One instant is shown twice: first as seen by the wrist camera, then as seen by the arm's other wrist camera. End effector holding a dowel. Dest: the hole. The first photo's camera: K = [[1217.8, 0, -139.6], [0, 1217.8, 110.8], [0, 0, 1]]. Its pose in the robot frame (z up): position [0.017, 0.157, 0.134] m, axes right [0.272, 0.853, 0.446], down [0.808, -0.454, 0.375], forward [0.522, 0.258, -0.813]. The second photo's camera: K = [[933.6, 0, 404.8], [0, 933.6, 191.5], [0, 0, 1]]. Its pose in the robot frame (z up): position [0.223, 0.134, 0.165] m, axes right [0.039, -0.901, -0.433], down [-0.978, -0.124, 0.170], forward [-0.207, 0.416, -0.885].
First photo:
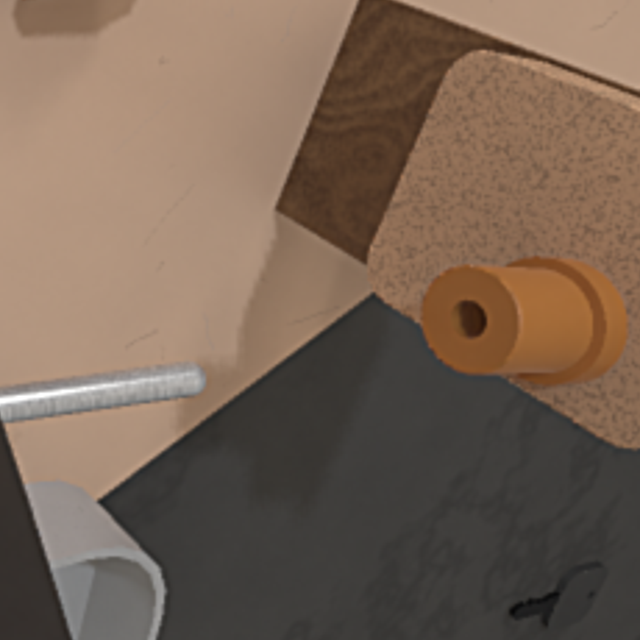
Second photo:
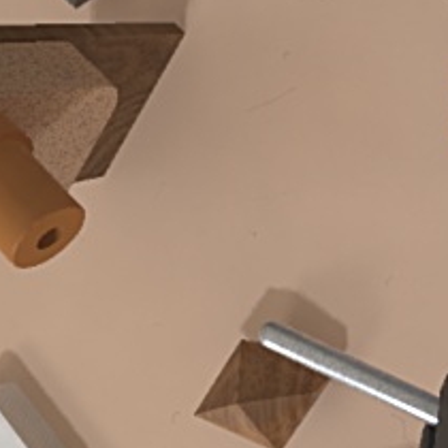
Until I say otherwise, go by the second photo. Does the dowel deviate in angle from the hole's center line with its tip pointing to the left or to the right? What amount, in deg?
Left, 20°

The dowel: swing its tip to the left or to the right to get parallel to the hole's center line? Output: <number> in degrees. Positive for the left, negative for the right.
-20

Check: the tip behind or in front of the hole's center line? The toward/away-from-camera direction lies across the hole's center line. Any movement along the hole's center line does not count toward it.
In front

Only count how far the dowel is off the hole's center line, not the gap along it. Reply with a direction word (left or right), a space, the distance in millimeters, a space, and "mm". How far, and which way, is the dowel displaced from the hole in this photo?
right 17.2 mm
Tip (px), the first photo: [203, 376]
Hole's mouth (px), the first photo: [468, 319]
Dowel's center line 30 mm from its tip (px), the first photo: [18, 402]
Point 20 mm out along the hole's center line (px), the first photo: [390, 318]
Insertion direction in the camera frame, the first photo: [0.85, 0.09, 0.51]
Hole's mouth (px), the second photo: [50, 238]
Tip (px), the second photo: [261, 328]
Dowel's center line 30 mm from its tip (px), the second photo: [402, 395]
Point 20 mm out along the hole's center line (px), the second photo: [114, 306]
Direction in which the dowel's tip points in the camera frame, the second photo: [-0.91, -0.40, 0.13]
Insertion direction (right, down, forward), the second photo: [-0.71, -0.67, 0.22]
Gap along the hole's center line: 44.5 mm
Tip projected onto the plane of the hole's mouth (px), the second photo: [112, 175]
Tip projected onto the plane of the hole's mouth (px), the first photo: [389, 372]
